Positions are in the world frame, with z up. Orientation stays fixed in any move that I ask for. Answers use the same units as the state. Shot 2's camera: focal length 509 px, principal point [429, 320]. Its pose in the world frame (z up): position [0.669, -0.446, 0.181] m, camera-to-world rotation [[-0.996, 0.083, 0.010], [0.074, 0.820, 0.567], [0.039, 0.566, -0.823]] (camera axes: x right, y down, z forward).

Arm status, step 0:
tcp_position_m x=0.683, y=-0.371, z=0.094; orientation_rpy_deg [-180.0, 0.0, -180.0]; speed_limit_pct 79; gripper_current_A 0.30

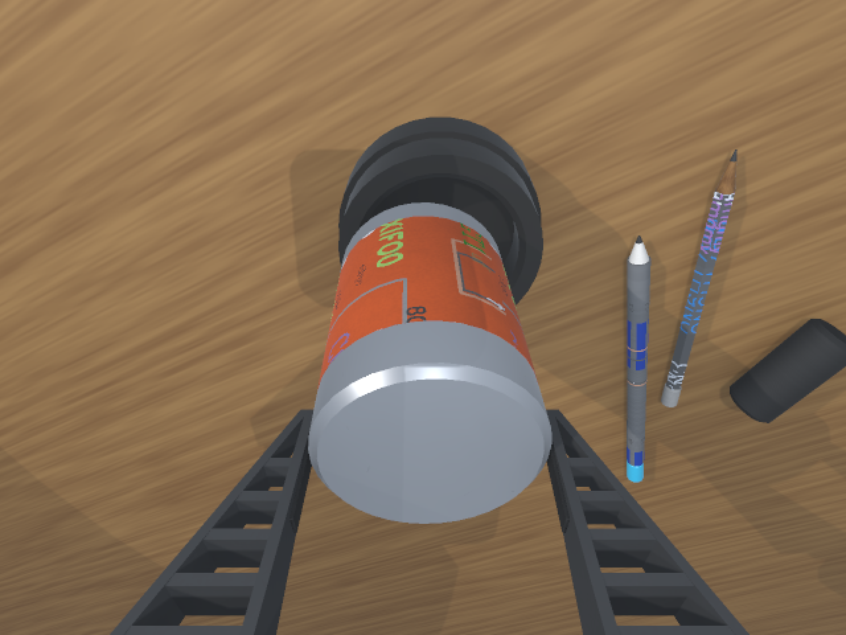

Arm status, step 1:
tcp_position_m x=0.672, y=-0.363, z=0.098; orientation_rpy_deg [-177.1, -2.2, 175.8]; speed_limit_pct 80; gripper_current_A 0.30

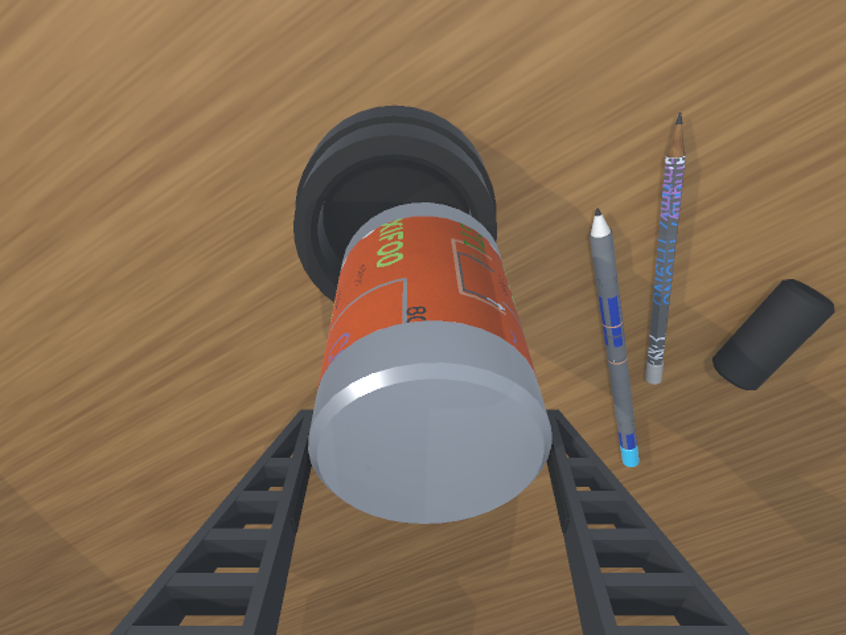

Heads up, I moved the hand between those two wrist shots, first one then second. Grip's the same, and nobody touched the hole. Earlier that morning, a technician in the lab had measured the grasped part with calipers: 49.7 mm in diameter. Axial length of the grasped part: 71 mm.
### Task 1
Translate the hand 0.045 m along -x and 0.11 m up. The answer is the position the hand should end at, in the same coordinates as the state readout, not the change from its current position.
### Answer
x=0.627, y=-0.363, z=0.208

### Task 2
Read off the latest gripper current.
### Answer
0.30 A
